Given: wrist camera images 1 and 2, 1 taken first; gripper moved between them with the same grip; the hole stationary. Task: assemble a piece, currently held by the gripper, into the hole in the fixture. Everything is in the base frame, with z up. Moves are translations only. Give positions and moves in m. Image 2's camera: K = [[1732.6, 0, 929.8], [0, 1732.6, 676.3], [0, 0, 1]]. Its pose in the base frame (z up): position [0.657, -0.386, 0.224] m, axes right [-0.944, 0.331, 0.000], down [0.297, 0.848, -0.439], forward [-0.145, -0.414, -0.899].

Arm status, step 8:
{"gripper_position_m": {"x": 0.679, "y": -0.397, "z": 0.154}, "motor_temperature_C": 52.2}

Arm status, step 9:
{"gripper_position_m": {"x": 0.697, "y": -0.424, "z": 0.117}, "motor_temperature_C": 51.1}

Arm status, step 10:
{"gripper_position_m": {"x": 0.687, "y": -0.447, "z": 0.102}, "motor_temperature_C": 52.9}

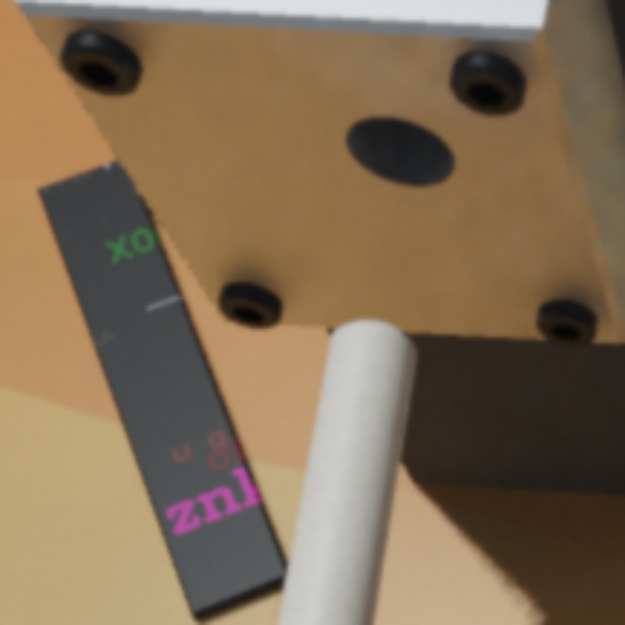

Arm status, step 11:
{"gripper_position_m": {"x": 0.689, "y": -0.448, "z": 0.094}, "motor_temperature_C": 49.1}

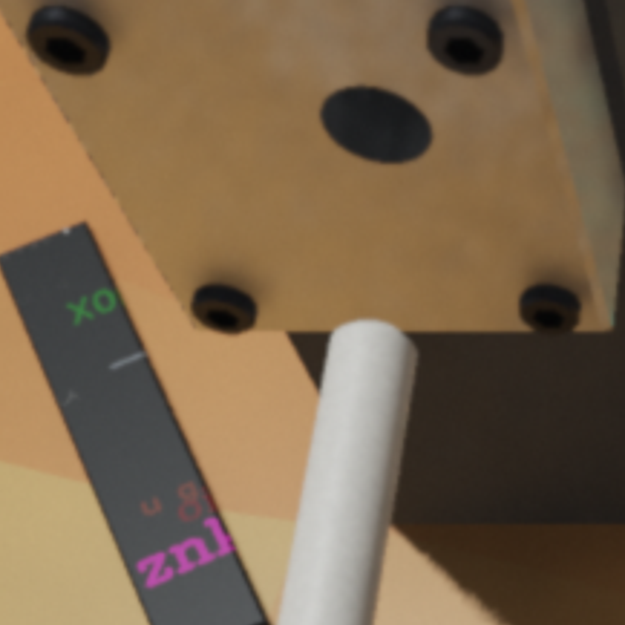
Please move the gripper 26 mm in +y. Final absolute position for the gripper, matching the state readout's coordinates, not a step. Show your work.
Now at {"x": 0.689, "y": -0.448, "z": 0.094}
Move by {"x": 0.000, "y": 0.026, "z": 0.000}
x: 0.689 + 0.000 = 0.689
y: -0.448 + 0.026 = -0.422
z: 0.094 + 0.000 = 0.094
Answer: {"x": 0.689, "y": -0.422, "z": 0.094}

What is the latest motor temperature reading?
49.1 C

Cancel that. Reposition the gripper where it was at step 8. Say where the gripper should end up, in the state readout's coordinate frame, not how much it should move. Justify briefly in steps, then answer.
Now at {"x": 0.689, "y": -0.448, "z": 0.094}
Move by {"x": -0.010, "y": 0.051, "z": 0.060}
x: 0.689 - 0.010 = 0.679
y: -0.448 + 0.051 = -0.397
z: 0.094 + 0.060 = 0.154
Answer: {"x": 0.679, "y": -0.397, "z": 0.154}
